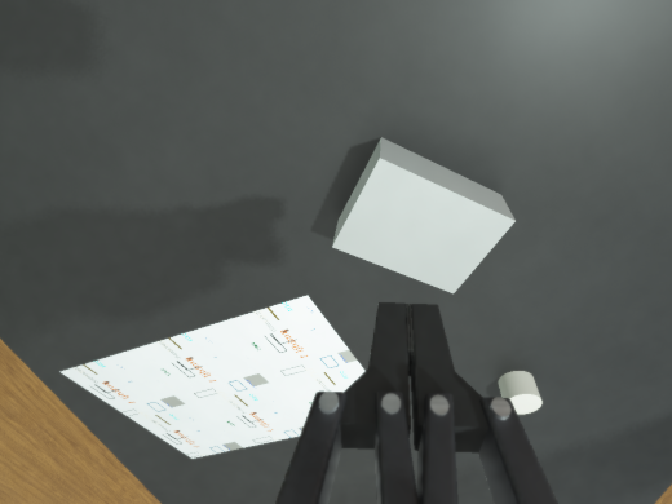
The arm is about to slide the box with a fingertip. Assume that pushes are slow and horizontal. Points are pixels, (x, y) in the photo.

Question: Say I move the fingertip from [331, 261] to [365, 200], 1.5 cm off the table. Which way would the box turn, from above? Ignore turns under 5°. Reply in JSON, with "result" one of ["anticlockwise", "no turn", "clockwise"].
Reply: {"result": "clockwise"}
